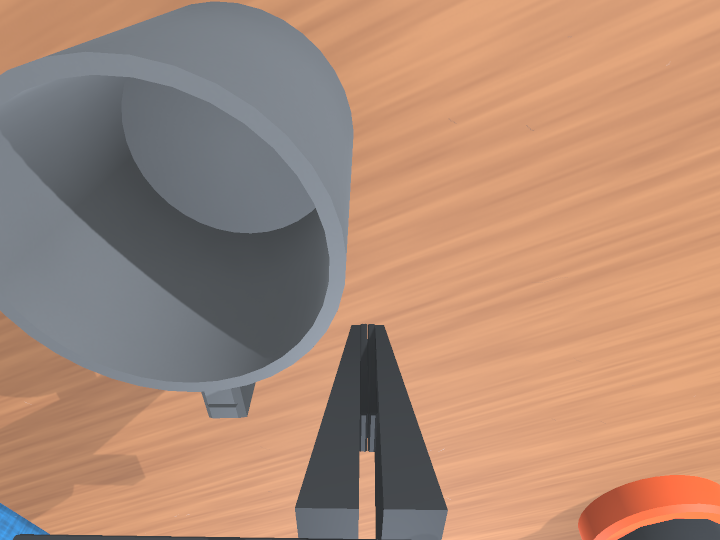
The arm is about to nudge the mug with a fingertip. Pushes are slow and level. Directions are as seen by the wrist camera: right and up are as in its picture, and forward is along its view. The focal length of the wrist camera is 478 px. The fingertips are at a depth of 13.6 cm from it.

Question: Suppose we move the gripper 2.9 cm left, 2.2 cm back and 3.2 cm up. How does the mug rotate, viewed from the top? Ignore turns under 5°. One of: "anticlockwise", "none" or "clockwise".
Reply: anticlockwise

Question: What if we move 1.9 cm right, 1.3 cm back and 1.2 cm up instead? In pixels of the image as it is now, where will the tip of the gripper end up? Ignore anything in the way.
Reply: [442, 304]

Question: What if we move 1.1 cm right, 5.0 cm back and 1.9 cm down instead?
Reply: [432, 486]

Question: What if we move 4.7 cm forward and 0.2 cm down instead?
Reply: [365, 328]

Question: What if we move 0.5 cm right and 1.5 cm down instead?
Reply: [383, 395]
